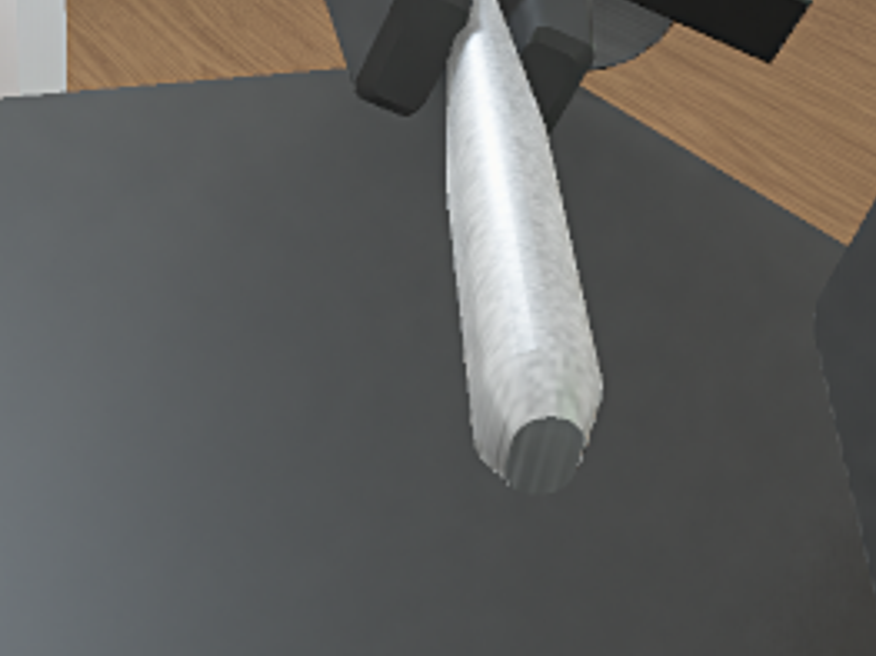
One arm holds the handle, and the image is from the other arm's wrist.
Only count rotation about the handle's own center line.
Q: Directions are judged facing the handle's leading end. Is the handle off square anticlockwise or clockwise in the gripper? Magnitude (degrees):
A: 19° anticlockwise

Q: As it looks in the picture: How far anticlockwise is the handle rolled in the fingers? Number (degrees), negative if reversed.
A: 19

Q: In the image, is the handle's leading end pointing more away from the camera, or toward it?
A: toward

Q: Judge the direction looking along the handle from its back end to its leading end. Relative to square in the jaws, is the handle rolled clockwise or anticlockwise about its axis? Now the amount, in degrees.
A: 19° clockwise

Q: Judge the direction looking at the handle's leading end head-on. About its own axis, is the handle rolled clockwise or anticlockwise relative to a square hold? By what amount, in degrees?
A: 19° anticlockwise
